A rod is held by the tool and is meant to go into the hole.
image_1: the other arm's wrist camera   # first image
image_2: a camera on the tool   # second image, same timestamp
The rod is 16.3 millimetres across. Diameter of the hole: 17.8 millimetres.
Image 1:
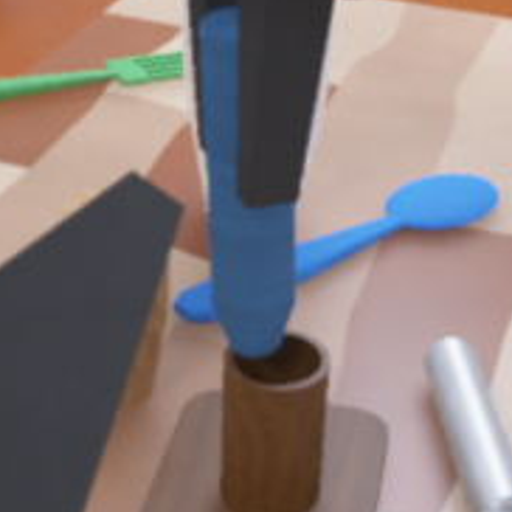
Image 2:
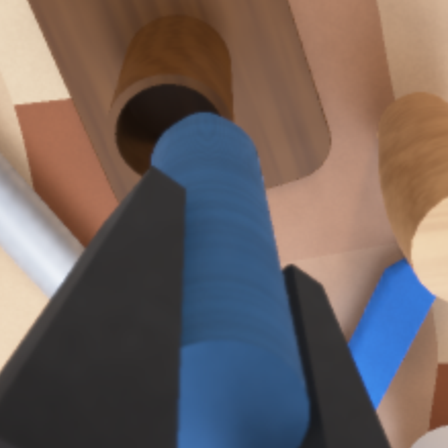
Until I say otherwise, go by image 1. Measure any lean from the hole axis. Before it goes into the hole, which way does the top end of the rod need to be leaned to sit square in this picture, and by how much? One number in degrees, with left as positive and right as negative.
-3°
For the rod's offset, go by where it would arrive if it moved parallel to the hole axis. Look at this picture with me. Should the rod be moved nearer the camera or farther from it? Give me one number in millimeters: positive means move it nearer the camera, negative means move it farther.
+3.1 mm
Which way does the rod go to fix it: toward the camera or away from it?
Toward the camera, 3.1 mm.
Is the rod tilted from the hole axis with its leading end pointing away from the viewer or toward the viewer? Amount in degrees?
away, 1°
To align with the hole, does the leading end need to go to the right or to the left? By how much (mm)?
right, 4.6 mm
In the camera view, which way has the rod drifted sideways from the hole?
To the left
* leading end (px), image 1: (254, 341)
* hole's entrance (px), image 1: (277, 358)
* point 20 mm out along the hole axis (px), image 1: (281, 271)
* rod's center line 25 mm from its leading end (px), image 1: (252, 233)
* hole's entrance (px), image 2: (169, 135)
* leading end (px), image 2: (203, 142)
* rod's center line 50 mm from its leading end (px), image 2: (213, 313)
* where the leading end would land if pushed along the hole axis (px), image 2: (203, 138)
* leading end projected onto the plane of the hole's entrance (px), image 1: (254, 347)
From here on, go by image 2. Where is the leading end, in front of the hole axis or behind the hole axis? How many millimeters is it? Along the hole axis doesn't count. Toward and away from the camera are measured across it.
behind, 0.1 mm
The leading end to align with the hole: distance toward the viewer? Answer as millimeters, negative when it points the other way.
0.1
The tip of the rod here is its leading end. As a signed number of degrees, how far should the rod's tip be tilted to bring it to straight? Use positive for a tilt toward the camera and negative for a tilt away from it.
+3°
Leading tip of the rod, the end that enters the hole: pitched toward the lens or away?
Away
